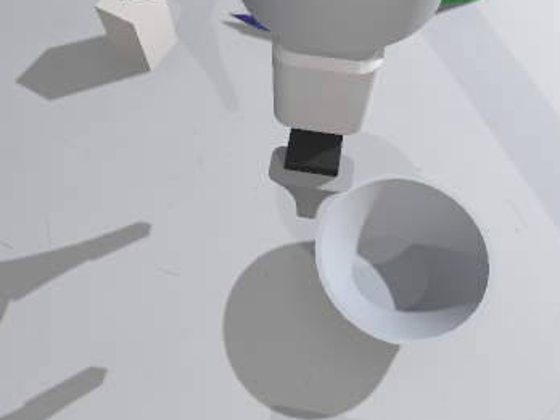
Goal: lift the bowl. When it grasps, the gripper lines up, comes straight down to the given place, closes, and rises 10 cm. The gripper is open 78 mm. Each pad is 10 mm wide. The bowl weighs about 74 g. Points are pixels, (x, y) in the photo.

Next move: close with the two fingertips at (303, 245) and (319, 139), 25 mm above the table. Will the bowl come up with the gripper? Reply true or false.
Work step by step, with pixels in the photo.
Way in: clear.
Between the pads: nothing. They close 2 mm to the side of it.
Answer: false
